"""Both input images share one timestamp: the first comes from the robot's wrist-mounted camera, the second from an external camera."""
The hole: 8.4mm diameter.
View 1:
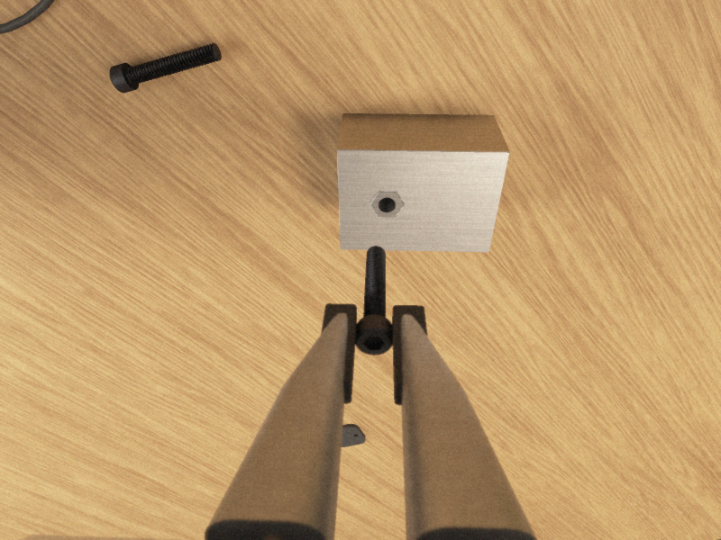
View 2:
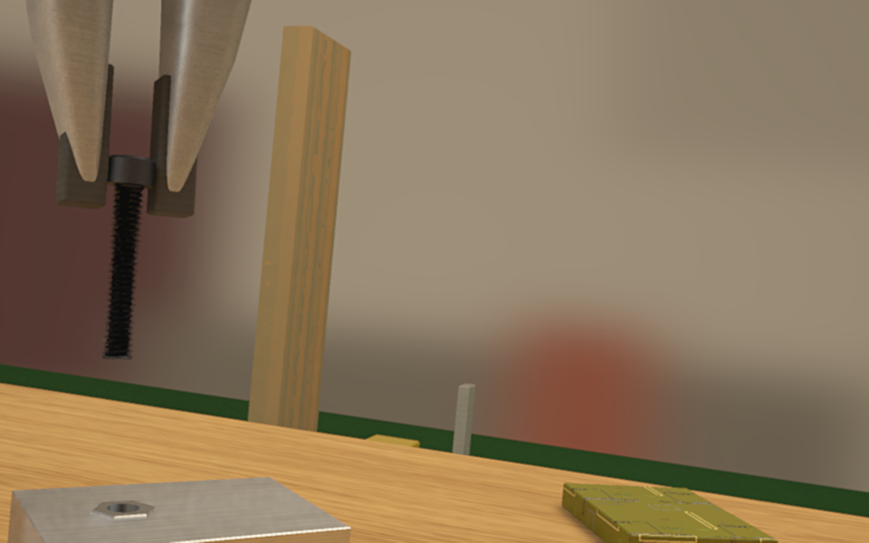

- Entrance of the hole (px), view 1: (386, 205)
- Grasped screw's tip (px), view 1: (376, 253)
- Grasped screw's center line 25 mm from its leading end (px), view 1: (375, 291)
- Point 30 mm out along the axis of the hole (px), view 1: (387, 242)
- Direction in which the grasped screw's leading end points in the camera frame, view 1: [0.04, -0.59, 0.81]
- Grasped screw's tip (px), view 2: (117, 358)
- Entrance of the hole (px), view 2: (123, 507)
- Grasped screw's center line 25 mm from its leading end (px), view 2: (123, 262)
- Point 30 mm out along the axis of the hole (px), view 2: (133, 394)
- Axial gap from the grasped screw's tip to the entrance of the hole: 39 mm
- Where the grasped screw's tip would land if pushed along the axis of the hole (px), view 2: (103, 507)
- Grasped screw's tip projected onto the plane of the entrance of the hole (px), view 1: (376, 202)

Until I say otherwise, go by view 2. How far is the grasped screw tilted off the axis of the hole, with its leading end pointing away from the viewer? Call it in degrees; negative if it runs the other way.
-3

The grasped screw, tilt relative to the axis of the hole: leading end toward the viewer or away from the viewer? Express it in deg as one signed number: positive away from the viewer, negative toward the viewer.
-3

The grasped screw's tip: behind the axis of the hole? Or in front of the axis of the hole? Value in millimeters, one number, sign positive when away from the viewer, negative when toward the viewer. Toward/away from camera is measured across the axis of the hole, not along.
0

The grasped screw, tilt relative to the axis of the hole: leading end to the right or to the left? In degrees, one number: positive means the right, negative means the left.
1

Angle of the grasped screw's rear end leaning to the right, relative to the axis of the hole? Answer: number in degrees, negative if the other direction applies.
-1
